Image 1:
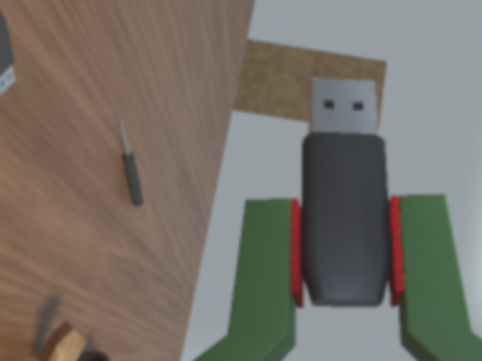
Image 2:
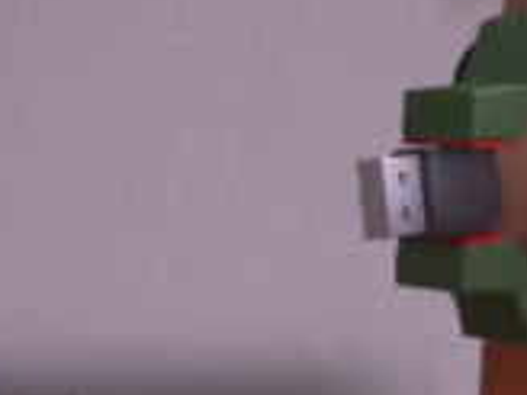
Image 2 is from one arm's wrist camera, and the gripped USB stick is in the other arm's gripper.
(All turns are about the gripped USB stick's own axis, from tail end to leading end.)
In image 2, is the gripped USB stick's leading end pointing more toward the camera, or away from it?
Toward
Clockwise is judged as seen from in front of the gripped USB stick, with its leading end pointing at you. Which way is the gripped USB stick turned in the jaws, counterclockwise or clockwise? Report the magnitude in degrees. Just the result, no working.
10° counterclockwise
